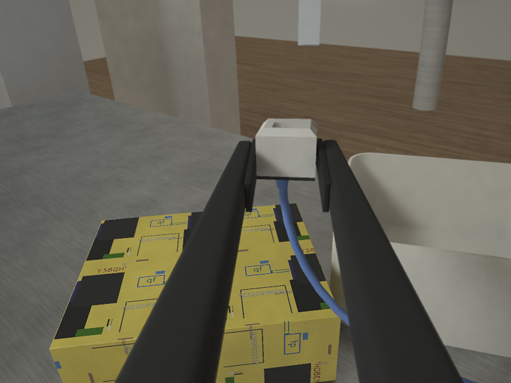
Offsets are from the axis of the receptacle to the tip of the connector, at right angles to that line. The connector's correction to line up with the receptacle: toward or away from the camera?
Away
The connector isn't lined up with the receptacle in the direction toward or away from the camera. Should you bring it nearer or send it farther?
Farther
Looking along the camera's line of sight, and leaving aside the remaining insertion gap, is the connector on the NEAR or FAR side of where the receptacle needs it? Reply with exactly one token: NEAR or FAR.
NEAR
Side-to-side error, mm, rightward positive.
8.4 mm
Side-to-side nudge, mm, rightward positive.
-8.4 mm
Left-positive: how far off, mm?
-8.4 mm
